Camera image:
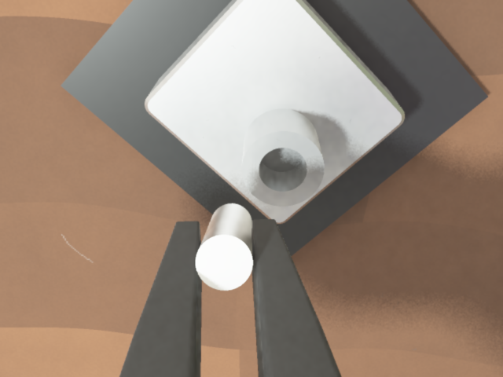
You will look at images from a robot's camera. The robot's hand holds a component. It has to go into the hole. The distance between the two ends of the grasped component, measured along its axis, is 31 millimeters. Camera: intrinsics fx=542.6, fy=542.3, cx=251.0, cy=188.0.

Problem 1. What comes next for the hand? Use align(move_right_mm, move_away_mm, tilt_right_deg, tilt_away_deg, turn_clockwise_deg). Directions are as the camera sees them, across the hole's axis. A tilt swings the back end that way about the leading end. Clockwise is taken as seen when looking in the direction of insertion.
align(10.3, -10.2, -1, 19, 0)
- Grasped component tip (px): (231, 223)
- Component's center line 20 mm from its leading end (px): (227, 246)
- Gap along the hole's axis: 5.0 mm
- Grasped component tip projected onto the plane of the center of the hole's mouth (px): (232, 212)
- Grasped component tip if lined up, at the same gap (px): (283, 180)
